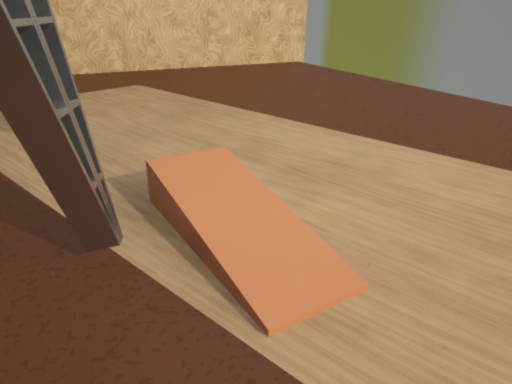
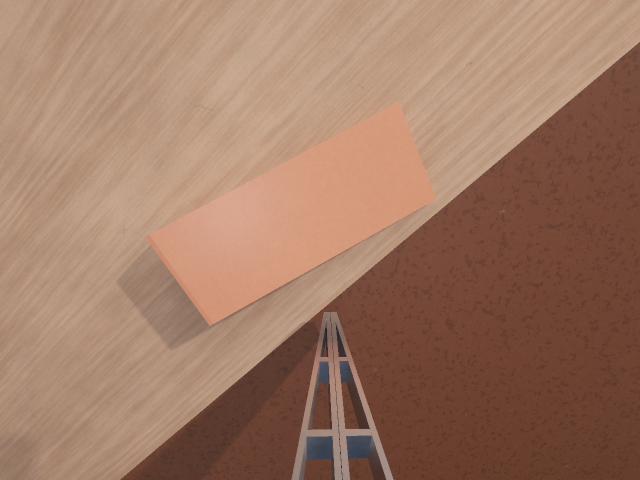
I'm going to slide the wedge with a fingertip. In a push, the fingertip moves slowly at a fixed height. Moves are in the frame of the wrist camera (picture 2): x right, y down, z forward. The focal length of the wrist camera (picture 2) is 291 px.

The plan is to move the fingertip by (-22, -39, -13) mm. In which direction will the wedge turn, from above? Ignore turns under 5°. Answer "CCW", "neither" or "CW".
neither

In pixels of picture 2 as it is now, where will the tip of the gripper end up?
(283, 246)

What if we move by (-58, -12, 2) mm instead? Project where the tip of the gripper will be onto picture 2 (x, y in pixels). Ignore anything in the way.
(218, 298)
